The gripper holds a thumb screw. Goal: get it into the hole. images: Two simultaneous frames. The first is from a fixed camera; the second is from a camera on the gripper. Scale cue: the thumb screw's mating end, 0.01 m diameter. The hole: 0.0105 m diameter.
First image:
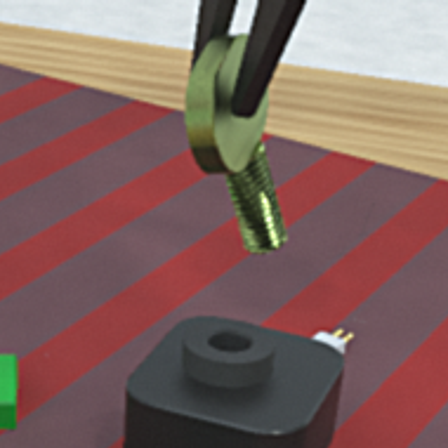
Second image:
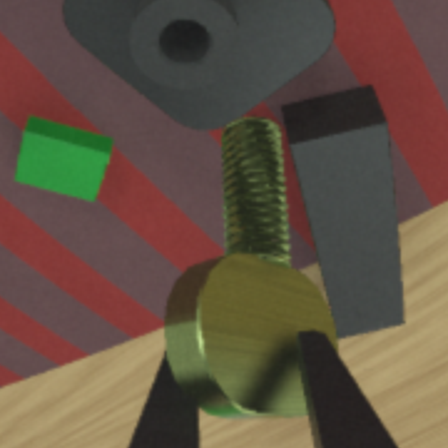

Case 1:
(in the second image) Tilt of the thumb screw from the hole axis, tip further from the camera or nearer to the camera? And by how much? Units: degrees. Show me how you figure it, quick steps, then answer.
If it were straight, the thumb screw would be seen about 39° from end-on
It's seen about 60° from end-on
Its back end leans 60 - 39 = 21° further from the camera, so its tip points nearer to the camera
Answer: nearer, 21 degrees
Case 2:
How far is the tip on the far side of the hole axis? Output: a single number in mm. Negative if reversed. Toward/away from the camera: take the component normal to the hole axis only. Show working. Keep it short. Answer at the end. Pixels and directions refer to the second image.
The second image: tip at [250, 130], hole at [184, 43]
The first image: tip at [266, 242], hole at [229, 340]
Let g be the gap along the axis, d the offset away from the second image's camera, and s the offset to the right in the second image
s ≈ 11.1 mm
In the second image it looks 13.9 mm out along the axis: 0.5 g + 0.86 d - 0.08 s = 13.9
In the first image it looks 22.4 mm out along the axis: 0.89 g - 0.25 d - 0.39 s = 22.4
Solving: g = 30.0 mm, d = -0.2 mm
Answer: -0.2
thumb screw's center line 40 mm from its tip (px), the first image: [221, 77]
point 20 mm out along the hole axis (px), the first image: [236, 263]
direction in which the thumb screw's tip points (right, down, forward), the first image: [0.26, 0.66, 0.70]
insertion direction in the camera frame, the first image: [-0.07, 0.79, 0.61]
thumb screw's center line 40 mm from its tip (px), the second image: [264, 380]
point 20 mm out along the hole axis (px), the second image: [183, 100]
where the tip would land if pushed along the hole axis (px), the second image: [239, 39]
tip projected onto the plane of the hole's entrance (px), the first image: [253, 360]
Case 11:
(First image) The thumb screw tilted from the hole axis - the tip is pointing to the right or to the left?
right
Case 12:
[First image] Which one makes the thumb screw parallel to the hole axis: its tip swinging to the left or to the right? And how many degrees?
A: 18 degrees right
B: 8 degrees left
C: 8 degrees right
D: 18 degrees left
D
